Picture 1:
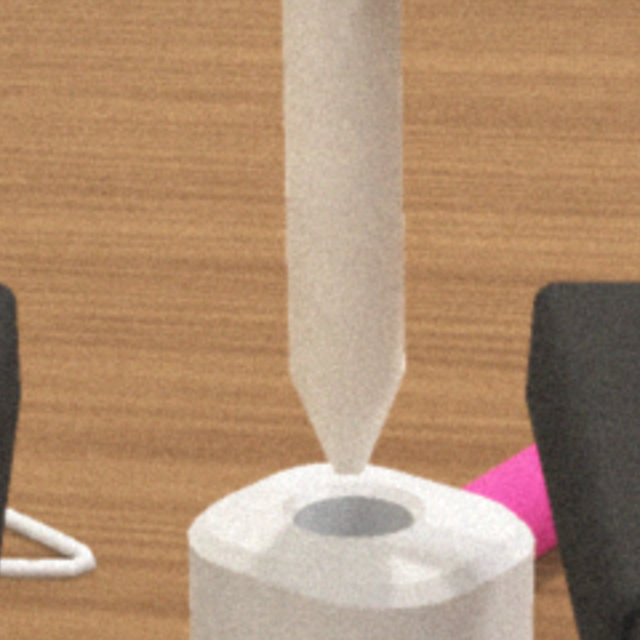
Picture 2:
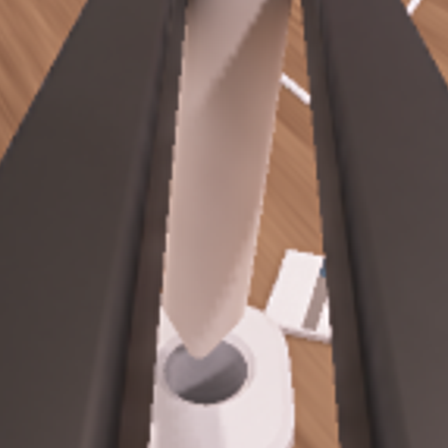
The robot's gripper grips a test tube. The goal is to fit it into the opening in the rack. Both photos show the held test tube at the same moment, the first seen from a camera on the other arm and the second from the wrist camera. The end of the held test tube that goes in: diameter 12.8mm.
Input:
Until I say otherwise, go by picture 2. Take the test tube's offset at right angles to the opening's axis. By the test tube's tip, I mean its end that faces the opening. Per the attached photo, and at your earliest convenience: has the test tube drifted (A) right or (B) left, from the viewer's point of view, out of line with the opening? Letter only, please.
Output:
B
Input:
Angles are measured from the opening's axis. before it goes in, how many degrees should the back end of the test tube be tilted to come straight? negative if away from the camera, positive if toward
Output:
+5.8°
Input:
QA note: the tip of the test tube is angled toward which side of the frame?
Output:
Left
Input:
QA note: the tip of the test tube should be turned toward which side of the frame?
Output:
Right
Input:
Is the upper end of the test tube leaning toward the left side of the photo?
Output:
No
